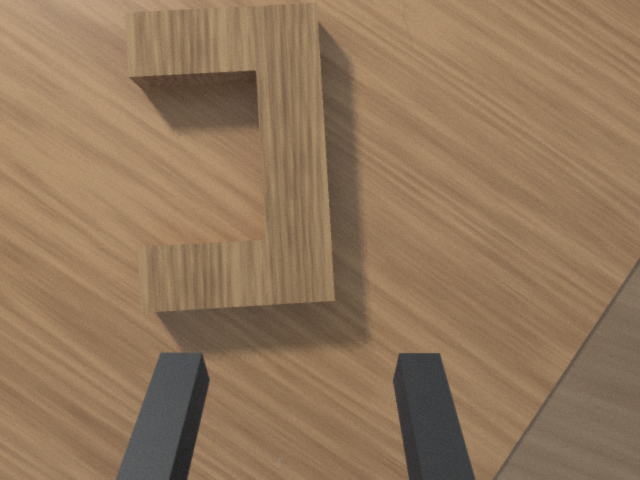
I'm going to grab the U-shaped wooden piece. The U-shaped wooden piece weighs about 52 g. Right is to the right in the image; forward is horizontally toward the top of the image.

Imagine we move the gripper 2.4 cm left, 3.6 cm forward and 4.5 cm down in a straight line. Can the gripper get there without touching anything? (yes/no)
yes
